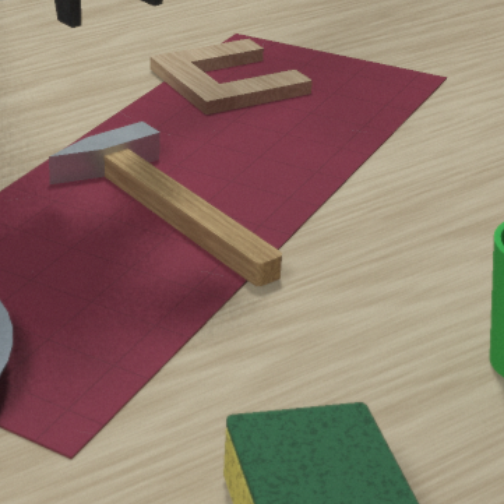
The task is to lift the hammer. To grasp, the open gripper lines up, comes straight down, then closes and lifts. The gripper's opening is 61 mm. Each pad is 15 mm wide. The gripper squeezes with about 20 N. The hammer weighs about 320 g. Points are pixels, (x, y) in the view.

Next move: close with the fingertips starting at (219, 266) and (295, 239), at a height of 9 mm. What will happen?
It swings in the fingers, since they grip too far from its center of mass.
